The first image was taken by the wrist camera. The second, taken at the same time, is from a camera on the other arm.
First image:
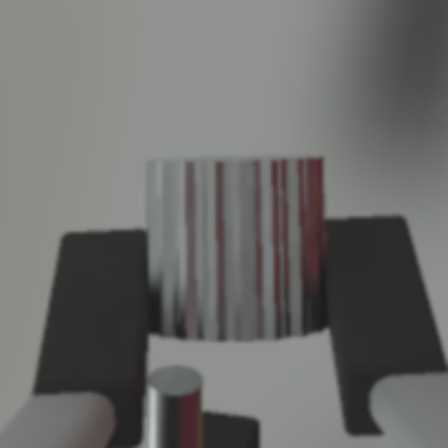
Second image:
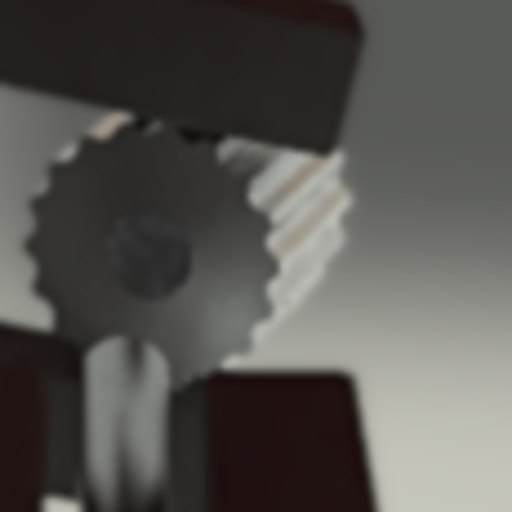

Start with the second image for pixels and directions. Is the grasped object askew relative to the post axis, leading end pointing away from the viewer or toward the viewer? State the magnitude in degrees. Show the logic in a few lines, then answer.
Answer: Leading end at (149, 256)
10 mm back along its center line: (199, 214)
If it were straight, that would be at (148, 195)
The difference has a component of 15.9 px away from the viewer
At about 13.77 px/mm, that's 15.9 / 13.77 = 1.2 mm
Its back end leans asin(1.2 / 10) = 7° that way, so its leading end points toward the viewer
Final answer: toward, 7°
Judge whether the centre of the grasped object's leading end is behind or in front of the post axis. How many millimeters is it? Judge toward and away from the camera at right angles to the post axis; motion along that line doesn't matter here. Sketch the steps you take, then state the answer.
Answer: The second image: leading end at (149, 256), post at (124, 377)
The first image: leading end at (237, 329), post at (175, 379)
Let g be the gap along the axis, d the offset away from the second image's camera, and s the offset to the right in the second image
s ≈ 1.7 mm
In the second image it looks 7.6 mm out along the axis: 0.45 g - 0.9 d + 0.01 s = 7.6
In the first image it looks 4.7 mm out along the axis: 0.86 g + 0.13 d + 0.49 s = 4.7
Solving: g = 5.4 mm, d = -5.7 mm
Final answer: in front, 5.7 mm
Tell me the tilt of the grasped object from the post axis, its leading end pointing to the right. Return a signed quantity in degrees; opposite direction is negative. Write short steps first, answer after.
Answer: Leading end at (149, 256)
10 mm back along its center line: (199, 214)
If it were straight, that would be at (148, 195)
The difference has a component of 50.5 px to the right
At about 14.65 px/mm, that's 50.5 / 14.65 = 3.4 mm
Its back end leans asin(3.4 / 10) = 20° that way, so its leading end points to the left
Final answer: -20
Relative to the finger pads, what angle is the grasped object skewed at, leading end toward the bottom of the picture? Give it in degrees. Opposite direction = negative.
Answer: 2
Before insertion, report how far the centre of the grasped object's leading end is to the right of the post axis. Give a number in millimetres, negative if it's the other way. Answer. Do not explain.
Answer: 1.7
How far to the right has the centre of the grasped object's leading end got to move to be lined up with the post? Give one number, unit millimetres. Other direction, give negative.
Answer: -1.7
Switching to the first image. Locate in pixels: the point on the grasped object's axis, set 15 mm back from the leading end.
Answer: (234, 173)
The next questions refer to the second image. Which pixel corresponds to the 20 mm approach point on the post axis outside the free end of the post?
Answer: (124, 246)
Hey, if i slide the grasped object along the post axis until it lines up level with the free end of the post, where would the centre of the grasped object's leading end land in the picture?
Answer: (150, 291)
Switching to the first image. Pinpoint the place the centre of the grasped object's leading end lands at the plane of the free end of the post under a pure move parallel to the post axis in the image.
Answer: (236, 378)
